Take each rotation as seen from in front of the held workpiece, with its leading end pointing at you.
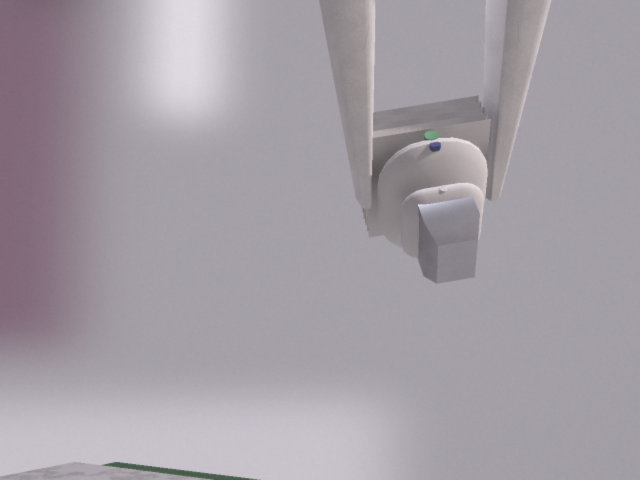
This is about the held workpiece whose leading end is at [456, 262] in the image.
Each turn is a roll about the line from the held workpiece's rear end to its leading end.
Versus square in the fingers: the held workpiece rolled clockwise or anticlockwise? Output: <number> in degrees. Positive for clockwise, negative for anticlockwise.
-8

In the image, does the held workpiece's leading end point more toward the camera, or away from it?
Toward
